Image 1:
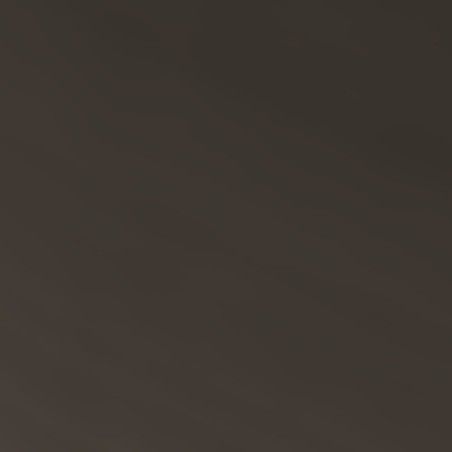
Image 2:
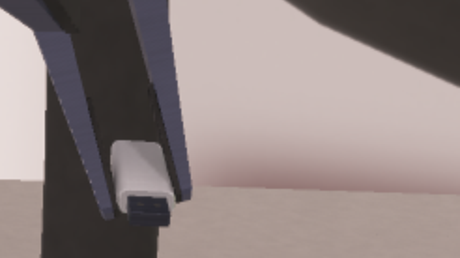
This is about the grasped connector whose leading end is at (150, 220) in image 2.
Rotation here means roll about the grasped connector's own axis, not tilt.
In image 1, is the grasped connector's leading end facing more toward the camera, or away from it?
Away
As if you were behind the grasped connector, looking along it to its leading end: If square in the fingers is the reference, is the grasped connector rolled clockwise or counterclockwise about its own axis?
Counterclockwise
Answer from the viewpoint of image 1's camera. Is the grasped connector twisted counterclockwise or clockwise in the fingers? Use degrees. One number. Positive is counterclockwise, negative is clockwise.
17.3
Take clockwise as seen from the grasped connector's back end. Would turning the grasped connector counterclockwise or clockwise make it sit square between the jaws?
Clockwise
